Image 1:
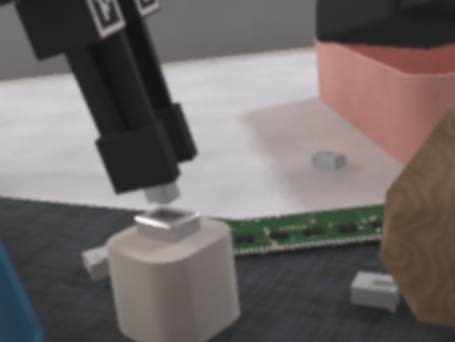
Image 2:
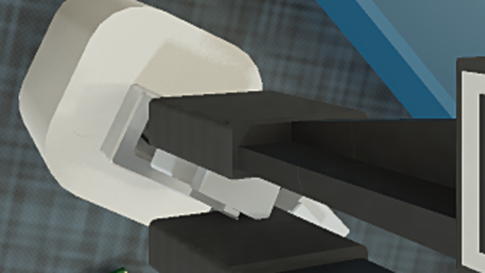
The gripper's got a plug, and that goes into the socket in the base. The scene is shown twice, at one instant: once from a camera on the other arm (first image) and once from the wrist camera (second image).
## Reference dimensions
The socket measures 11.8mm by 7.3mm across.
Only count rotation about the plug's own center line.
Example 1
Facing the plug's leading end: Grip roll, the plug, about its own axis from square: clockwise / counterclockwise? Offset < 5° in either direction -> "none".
counterclockwise
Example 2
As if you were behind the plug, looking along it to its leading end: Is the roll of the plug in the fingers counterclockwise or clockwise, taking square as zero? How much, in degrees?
clockwise, 27°
